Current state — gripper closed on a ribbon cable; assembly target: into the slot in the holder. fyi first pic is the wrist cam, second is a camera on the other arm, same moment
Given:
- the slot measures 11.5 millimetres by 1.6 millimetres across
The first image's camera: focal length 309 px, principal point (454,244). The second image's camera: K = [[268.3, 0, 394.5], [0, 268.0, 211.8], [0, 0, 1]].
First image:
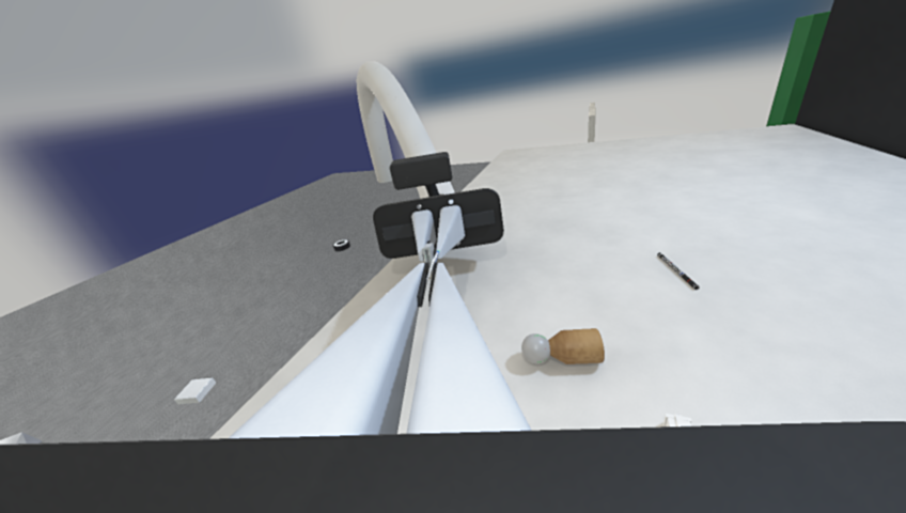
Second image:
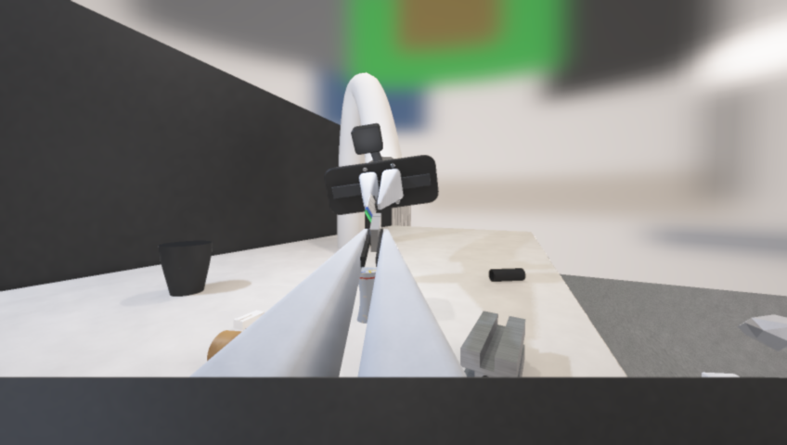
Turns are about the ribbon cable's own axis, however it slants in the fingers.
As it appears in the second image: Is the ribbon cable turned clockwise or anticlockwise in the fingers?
Anticlockwise
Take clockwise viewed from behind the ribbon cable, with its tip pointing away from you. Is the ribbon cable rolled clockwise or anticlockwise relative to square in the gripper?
Clockwise
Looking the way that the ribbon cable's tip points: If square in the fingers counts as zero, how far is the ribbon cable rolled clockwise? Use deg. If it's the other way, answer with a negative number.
19.1
